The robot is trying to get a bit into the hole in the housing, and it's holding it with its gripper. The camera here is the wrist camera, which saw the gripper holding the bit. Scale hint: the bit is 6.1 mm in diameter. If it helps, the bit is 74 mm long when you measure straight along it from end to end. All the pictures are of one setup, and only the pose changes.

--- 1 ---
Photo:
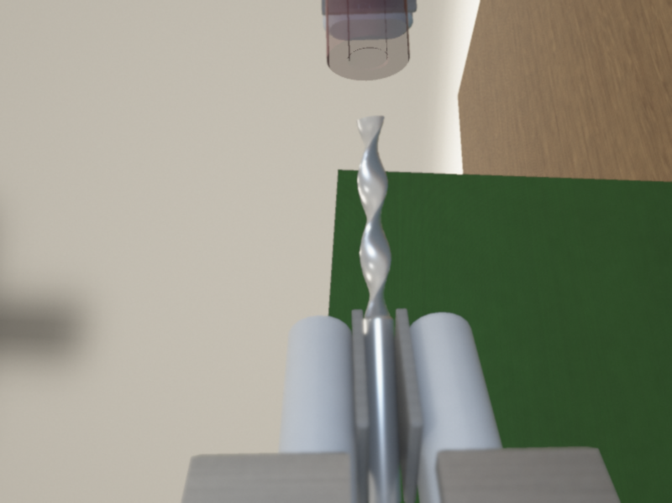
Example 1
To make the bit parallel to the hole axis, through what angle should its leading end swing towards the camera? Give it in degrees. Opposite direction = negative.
0
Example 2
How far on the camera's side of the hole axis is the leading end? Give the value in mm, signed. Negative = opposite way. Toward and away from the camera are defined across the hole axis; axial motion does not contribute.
0.0
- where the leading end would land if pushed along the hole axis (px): (368, 59)
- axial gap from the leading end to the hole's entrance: 13.6 mm

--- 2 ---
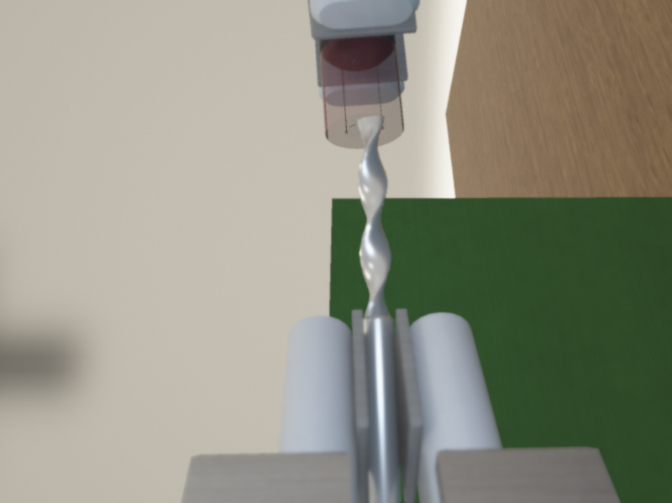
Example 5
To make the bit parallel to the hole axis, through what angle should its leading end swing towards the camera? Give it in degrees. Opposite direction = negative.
-2
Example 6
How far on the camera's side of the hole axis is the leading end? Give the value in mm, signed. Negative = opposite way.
9.1
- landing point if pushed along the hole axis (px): (369, 112)
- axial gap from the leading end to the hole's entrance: 1.6 mm

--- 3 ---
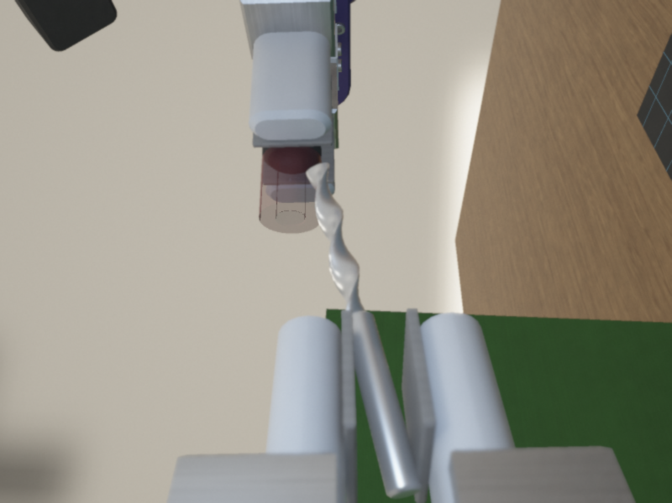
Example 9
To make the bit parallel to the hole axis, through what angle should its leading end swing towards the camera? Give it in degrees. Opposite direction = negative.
10
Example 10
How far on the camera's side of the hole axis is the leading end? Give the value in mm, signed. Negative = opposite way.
27.6
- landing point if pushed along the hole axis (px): (317, 161)
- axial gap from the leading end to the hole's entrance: 2.0 mm

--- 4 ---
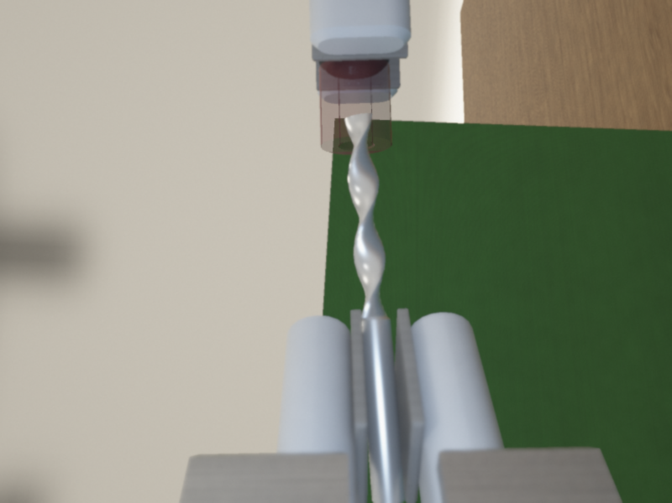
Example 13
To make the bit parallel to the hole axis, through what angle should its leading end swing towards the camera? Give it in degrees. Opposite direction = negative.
6
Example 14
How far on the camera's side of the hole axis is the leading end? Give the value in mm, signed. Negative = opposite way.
24.5
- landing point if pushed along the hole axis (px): (358, 114)
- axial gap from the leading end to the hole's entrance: 0.6 mm

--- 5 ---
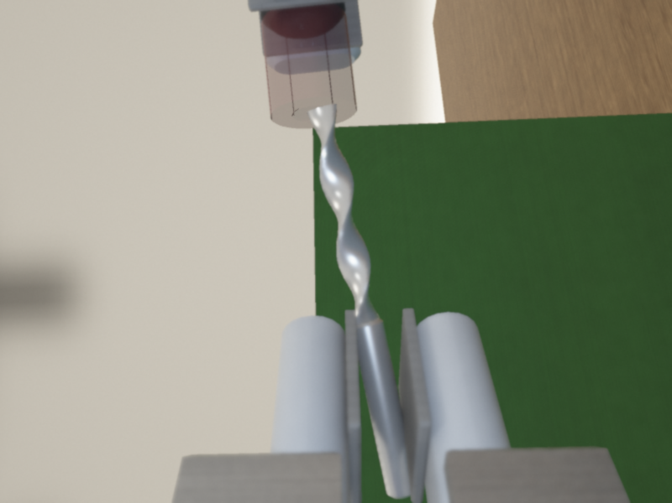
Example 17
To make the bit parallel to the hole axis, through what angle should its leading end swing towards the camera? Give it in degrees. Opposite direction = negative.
-7
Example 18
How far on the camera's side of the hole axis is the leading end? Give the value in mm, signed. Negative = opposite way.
8.3
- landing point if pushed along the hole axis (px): (320, 97)
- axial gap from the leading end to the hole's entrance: 2.1 mm

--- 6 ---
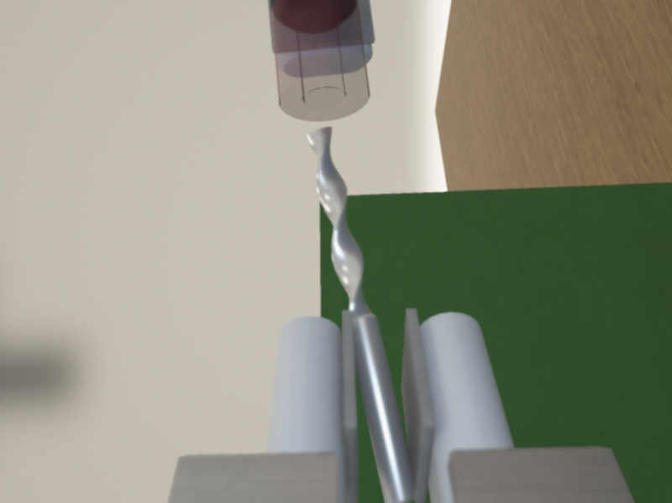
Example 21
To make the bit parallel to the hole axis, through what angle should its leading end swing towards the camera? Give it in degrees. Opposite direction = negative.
3
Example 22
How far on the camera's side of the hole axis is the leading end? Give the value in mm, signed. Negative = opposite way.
-12.4
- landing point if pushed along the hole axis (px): (318, 130)
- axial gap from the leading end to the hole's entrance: 0.5 mm

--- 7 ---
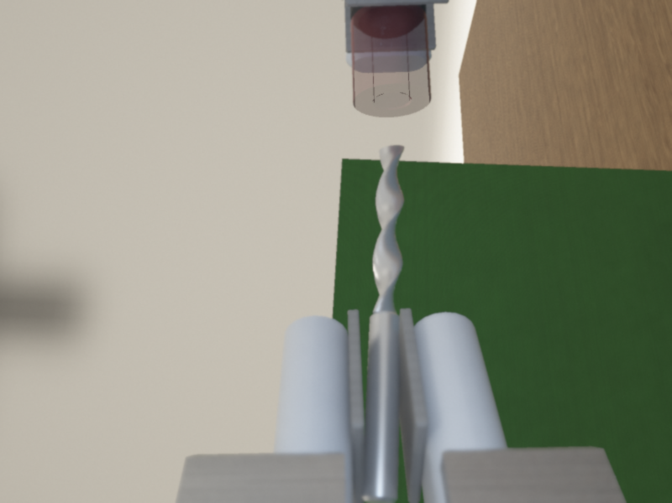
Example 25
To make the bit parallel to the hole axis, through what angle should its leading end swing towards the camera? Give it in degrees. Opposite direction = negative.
18
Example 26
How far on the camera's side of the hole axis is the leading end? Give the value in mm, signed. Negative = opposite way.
-3.0
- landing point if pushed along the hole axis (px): (389, 107)
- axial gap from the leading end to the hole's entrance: 10.2 mm

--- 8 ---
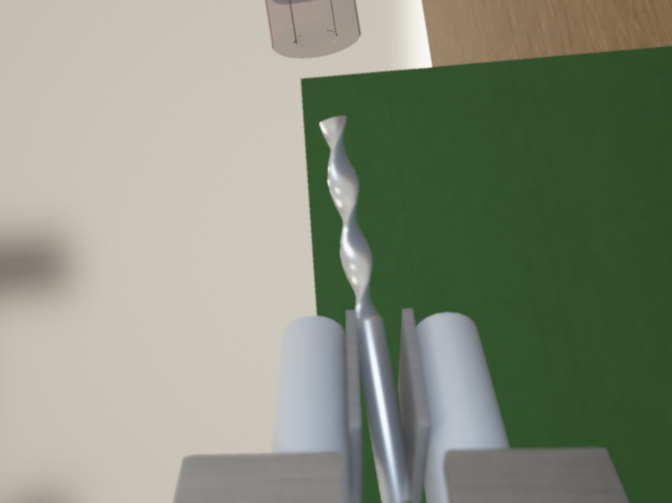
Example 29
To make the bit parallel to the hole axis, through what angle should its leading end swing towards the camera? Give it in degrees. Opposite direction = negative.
9
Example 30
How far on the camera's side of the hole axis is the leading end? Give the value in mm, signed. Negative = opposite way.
-5.1
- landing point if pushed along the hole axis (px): (321, 49)
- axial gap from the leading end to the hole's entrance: 14.8 mm
